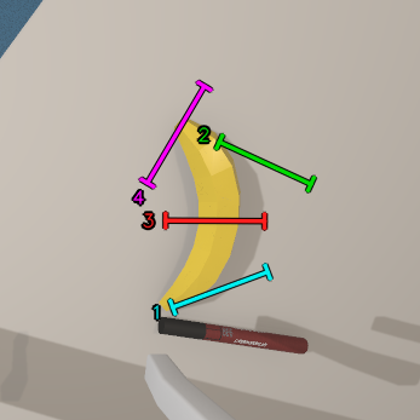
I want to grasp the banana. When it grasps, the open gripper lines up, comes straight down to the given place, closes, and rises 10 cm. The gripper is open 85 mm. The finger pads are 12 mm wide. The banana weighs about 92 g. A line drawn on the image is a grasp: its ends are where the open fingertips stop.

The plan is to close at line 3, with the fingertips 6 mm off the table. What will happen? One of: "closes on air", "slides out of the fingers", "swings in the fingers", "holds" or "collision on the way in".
holds
